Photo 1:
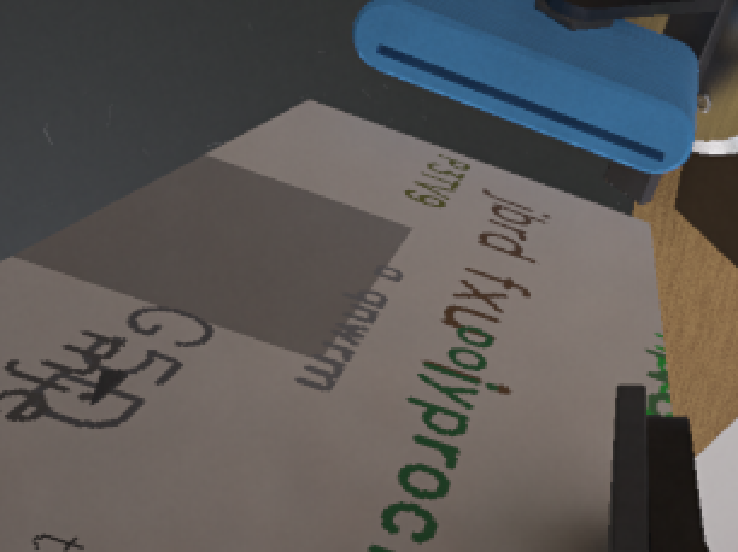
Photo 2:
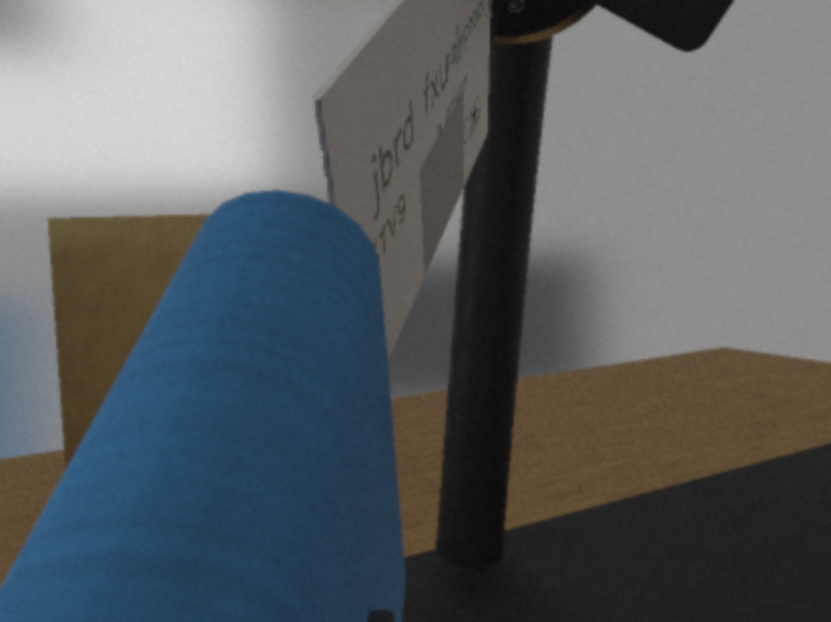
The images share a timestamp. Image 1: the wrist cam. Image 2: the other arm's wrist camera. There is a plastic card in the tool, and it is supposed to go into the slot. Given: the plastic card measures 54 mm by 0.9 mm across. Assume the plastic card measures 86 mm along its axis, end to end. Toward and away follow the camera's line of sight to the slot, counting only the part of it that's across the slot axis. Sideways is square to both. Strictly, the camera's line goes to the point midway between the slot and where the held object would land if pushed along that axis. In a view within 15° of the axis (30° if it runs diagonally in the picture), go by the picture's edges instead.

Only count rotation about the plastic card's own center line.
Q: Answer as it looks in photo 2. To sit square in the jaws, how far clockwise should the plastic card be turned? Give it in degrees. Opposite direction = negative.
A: 18.1
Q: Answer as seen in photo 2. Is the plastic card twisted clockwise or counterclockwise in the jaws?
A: counterclockwise
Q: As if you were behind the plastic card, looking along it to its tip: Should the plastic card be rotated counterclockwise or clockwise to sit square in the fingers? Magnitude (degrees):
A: counterclockwise, 18.1°
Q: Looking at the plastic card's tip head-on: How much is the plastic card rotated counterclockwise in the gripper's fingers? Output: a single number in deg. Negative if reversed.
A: 18.1
